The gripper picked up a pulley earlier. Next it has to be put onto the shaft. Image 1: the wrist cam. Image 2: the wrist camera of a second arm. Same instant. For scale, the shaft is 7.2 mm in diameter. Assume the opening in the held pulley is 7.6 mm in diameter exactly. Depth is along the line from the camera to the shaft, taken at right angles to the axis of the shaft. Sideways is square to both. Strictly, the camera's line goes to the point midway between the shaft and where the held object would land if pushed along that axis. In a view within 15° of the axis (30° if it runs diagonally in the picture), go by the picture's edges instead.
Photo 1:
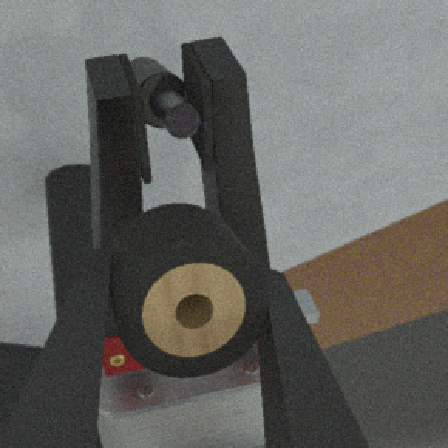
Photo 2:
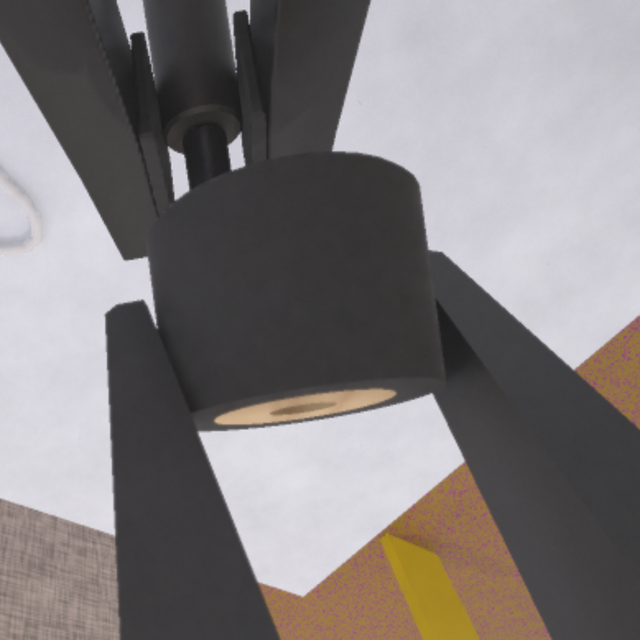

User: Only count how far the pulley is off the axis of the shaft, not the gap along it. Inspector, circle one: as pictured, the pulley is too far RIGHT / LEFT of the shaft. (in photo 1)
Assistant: Left
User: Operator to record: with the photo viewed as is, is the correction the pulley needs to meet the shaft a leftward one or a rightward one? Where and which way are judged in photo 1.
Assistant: Rightward
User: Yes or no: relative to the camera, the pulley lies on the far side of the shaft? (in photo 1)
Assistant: Yes
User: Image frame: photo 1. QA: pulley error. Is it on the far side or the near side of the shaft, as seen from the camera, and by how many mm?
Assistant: Far side, 26 mm
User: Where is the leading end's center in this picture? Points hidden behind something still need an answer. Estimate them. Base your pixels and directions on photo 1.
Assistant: (173, 267)
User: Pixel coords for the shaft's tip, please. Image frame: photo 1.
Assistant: (183, 122)
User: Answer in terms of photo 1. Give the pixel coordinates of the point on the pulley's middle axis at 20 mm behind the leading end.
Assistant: (193, 308)
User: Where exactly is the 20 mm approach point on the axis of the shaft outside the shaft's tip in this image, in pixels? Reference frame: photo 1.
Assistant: (204, 144)
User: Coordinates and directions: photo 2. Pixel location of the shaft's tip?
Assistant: (227, 294)
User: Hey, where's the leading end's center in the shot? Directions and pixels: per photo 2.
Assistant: (278, 223)
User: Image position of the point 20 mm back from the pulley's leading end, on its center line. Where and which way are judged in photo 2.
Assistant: (301, 398)
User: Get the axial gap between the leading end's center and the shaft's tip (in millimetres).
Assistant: 3 mm
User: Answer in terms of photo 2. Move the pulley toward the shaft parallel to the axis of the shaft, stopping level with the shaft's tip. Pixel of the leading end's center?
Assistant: (275, 201)
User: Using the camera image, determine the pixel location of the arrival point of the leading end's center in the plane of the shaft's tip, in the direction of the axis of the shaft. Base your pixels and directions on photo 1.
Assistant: (171, 263)
